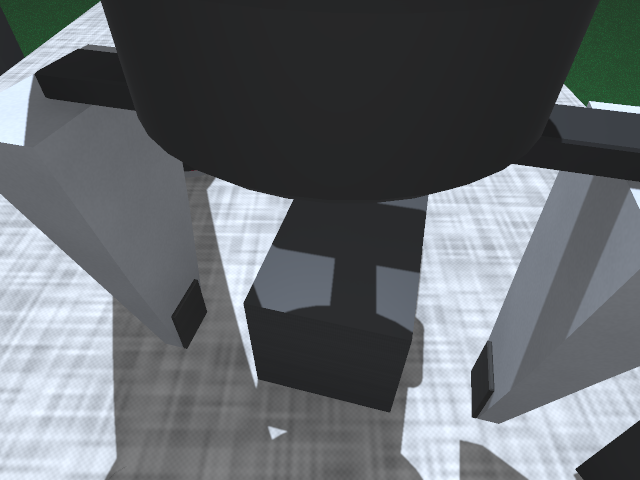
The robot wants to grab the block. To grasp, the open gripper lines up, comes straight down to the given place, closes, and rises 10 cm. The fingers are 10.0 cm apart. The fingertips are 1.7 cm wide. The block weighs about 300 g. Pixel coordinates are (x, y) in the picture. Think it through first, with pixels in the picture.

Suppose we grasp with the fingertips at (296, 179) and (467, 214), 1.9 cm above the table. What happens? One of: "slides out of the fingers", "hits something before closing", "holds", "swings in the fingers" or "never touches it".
Way in: clear.
The fingers overlap it by 3.4 cm from their tips.
Width at the pads: 5.6 cm
Once gripped, the pads press on it head-on.
Weight: about 300 g
Center of mass: (352, 258), 5.5 cm horizontally from the middle of where it's gripped
The pads can hold that.
Answer: holds
